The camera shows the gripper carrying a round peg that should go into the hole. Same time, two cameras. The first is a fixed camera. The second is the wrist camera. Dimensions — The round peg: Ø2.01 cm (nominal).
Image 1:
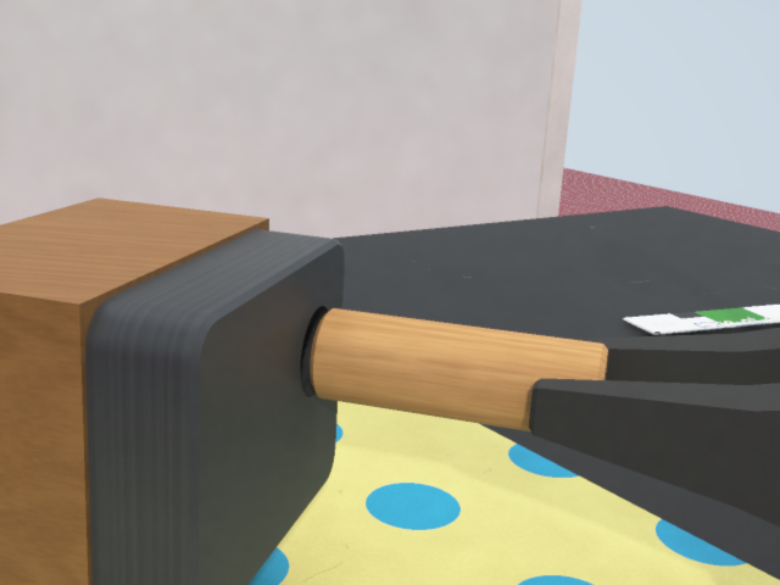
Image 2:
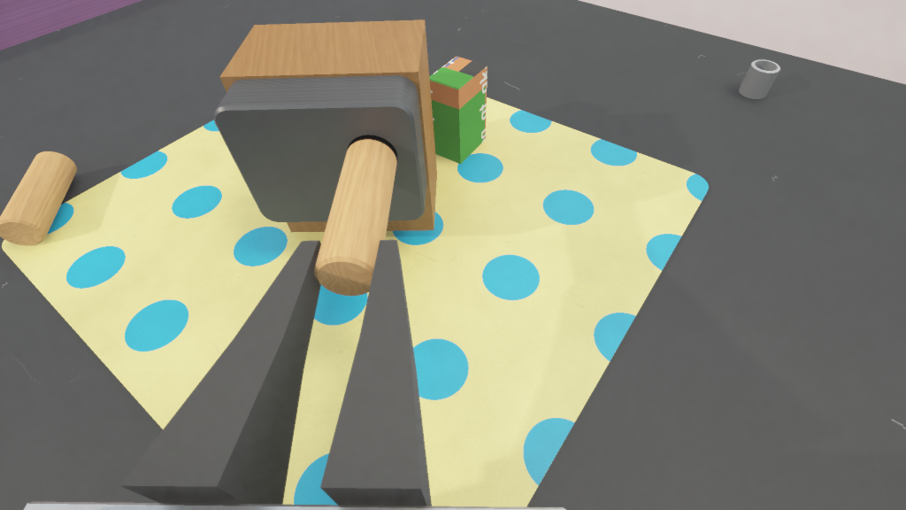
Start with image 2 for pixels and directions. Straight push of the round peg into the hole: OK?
Yes. It's lined up and straight, so push it straight in.
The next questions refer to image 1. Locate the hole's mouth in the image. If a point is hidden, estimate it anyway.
(316, 351)
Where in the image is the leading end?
(324, 352)
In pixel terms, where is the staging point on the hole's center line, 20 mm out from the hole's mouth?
(403, 365)
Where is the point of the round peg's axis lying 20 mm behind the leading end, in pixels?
(411, 365)
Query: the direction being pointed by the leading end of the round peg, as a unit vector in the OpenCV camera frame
[-0.96, -0.12, 0.25]
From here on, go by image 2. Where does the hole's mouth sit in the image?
(372, 156)
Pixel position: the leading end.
(371, 158)
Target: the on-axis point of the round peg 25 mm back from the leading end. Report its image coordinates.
(362, 201)
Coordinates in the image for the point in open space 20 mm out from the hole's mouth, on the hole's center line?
(365, 189)
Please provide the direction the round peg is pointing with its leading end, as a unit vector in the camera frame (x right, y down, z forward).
[0.02, -0.76, 0.65]
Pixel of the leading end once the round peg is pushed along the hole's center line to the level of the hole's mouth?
(372, 156)
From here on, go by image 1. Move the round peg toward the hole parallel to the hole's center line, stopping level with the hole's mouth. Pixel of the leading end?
(316, 351)
